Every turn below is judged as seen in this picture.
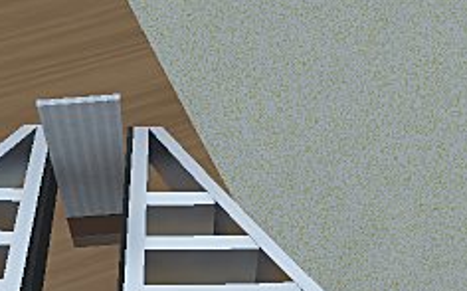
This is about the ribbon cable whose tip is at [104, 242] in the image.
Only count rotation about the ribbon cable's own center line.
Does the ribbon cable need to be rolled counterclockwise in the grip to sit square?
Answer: no
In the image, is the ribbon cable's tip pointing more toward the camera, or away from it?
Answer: away
